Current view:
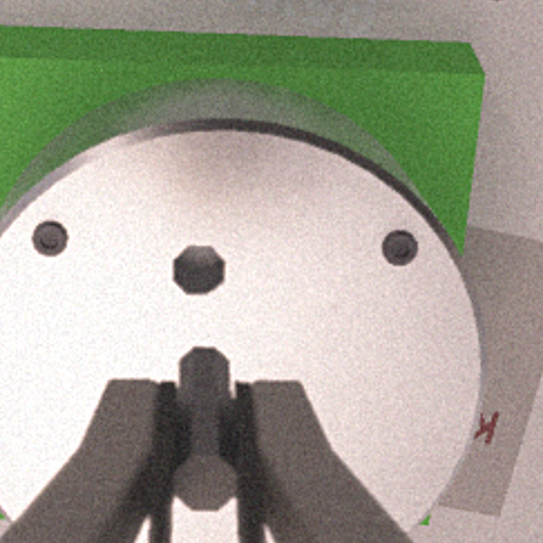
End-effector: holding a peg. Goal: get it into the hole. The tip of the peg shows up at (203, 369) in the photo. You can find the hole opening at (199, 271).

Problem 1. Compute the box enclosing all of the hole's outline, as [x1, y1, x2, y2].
[174, 247, 224, 294]

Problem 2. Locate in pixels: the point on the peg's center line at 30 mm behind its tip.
(205, 469)

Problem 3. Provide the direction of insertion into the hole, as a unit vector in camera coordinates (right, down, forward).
[-0.04, -0.41, 0.91]

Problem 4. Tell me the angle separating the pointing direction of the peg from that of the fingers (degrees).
0°

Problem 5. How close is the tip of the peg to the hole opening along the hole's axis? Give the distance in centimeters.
3.54 cm

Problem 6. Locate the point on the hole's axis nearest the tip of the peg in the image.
(202, 354)

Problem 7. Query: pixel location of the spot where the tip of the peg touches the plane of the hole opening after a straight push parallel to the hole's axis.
(200, 284)

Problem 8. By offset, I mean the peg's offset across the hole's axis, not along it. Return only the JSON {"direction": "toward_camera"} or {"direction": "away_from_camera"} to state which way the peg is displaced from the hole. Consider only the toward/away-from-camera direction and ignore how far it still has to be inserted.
{"direction": "away_from_camera"}
